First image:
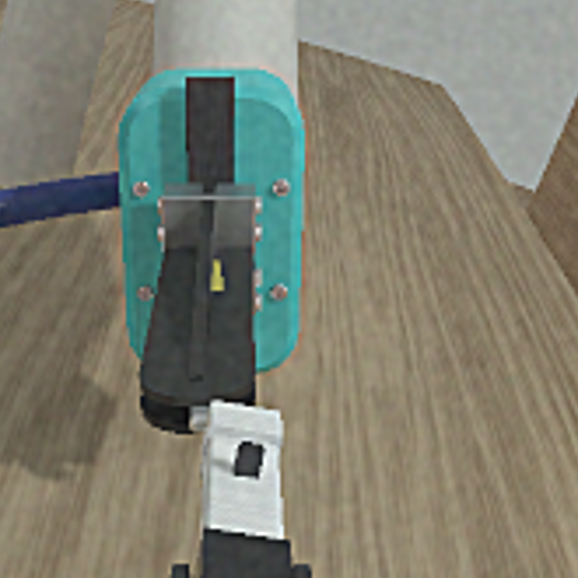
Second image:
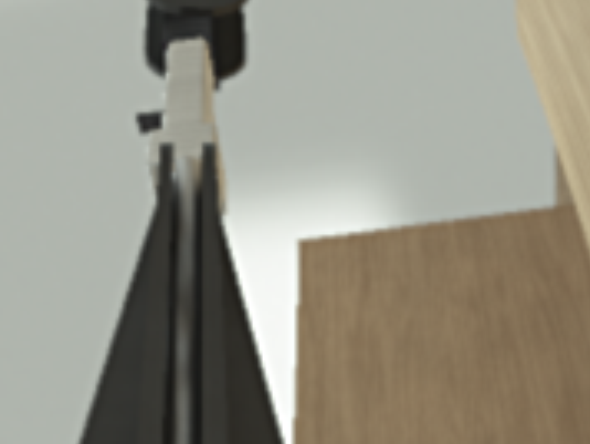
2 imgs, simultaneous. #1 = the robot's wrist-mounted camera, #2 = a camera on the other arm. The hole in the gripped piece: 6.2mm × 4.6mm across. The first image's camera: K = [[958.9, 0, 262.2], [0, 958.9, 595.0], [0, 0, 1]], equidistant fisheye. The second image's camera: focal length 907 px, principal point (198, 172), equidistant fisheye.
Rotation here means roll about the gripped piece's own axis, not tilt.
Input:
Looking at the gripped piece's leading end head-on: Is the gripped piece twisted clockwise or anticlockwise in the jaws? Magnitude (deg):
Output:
11° anticlockwise
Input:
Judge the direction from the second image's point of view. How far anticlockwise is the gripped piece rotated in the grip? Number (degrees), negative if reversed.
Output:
+11
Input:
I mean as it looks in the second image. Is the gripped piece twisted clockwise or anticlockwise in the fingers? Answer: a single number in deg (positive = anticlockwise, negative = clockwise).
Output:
+11
